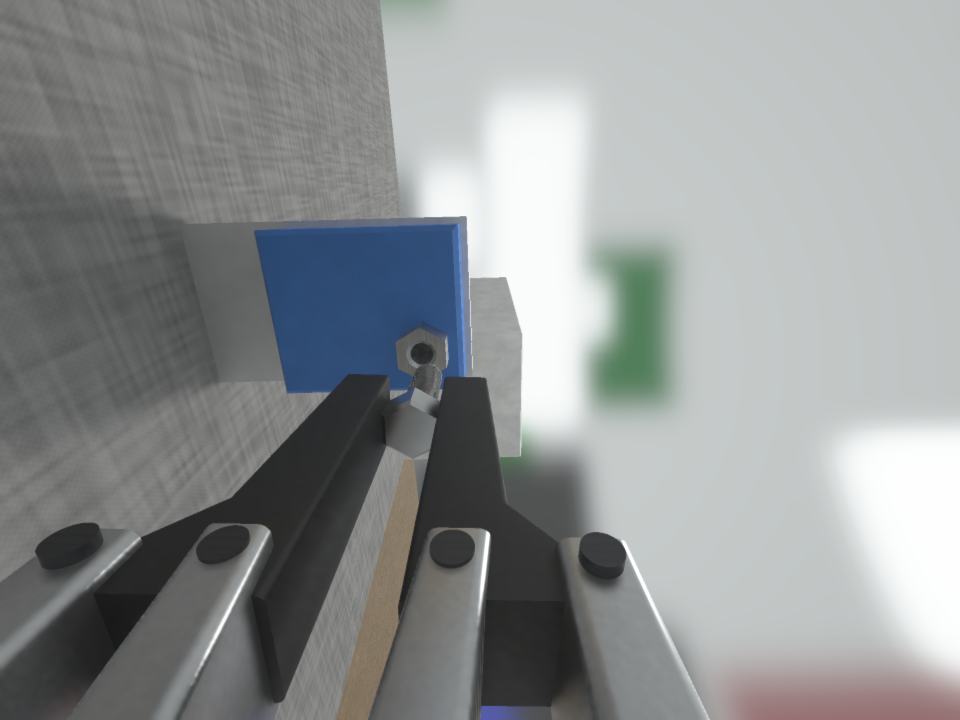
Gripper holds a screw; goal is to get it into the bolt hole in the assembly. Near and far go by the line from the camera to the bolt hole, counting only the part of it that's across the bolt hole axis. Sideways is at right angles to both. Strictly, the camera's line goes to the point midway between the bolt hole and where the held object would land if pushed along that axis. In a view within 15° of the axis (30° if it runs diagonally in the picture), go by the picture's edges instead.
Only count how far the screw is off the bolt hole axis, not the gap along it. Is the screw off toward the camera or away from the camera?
toward the camera
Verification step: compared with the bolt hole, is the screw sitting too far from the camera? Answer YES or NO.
NO
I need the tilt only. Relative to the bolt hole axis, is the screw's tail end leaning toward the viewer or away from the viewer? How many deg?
0.0°
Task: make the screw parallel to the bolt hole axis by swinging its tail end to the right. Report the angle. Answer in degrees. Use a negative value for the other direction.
-0.1
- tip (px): [428, 376]
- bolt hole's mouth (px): [421, 355]
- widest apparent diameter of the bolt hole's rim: 23 px
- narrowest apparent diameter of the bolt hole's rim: 22 px
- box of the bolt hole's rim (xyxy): [409, 344, 433, 365]
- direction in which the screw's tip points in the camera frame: [-0.01, -0.33, 0.94]
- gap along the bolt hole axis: 29.0 mm
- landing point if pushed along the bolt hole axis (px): [438, 345]
